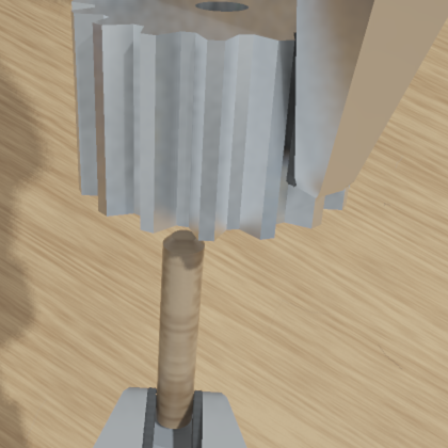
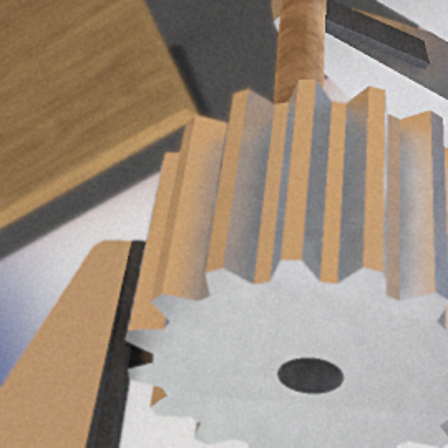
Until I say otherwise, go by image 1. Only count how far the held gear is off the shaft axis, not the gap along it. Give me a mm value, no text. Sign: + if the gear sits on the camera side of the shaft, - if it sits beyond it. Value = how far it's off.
1
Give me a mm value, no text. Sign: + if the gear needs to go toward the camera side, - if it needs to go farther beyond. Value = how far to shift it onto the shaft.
-1
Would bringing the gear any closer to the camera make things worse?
Yes
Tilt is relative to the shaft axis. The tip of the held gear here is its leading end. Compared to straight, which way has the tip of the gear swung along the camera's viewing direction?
Toward the camera
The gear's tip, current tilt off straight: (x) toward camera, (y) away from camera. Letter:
x
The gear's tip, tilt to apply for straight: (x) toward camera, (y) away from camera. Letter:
y
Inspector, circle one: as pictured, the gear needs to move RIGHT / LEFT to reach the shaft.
Left
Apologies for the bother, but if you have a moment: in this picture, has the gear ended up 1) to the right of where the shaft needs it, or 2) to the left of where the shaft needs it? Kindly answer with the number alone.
1
